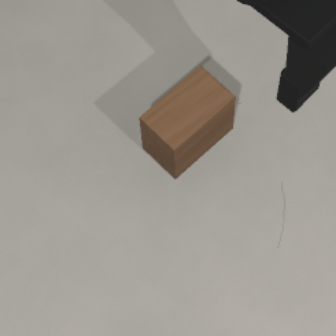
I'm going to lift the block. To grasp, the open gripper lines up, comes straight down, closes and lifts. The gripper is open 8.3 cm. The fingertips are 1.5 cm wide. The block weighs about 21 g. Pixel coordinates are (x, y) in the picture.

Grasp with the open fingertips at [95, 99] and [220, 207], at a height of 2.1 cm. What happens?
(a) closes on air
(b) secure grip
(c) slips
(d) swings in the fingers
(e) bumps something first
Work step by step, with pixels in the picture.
Way in: clear.
The fingers overlap it by 1.5 cm from their tips.
Width at the pads: 2.3 cm
Once gripped, the pads press on it head-on.
Weight: about 21 g
Center of mass: [187, 123], 1.9 cm horizontally from the middle of where it's gripped
The pads can hold that.
Answer: b
